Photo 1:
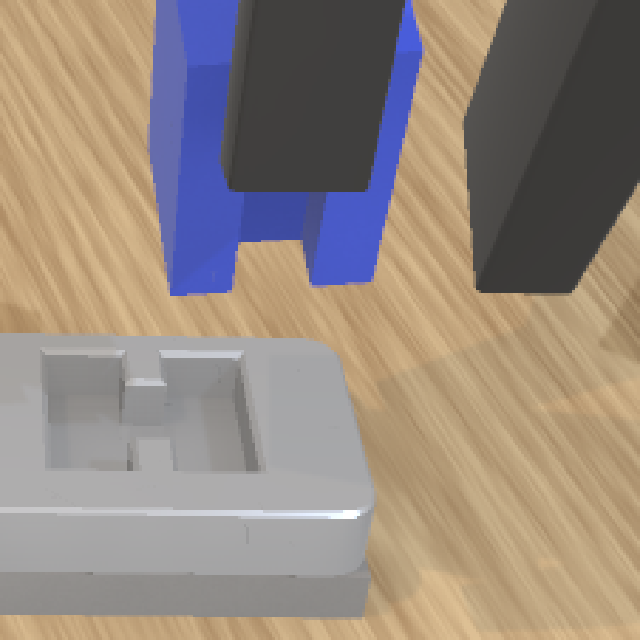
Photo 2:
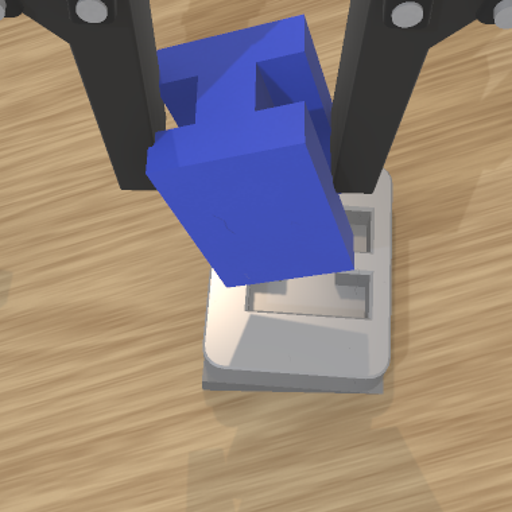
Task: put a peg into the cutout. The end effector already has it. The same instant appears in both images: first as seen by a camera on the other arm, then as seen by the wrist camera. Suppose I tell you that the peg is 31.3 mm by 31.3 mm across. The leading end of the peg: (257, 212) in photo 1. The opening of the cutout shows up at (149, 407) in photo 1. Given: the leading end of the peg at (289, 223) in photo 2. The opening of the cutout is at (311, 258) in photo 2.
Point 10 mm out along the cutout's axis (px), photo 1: (153, 359)
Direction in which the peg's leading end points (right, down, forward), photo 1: [0.01, 0.47, 0.88]
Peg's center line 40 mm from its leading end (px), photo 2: (236, 114)
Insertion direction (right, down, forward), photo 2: [0.00, 0.33, 0.94]
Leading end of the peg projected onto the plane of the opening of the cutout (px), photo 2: (280, 296)
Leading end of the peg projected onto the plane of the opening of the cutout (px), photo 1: (227, 436)
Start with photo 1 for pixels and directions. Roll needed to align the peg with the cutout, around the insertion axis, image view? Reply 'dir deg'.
cw 3.3
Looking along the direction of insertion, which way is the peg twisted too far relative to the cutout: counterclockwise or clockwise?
counterclockwise
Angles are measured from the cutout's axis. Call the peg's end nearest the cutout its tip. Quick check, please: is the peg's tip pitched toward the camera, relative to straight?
No
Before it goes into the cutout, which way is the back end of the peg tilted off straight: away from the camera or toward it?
The back end is tilted 19.2° toward the camera.
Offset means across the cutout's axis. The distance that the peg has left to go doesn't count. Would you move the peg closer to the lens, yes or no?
No
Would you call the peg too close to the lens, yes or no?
Yes
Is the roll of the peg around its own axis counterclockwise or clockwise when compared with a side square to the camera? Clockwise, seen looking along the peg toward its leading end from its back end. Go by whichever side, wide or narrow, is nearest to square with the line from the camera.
Counterclockwise
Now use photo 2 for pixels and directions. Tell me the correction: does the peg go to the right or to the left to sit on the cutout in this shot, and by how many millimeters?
To the right, 7.3 millimeters
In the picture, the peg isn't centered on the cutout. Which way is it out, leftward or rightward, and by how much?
Leftward, 7.3 mm
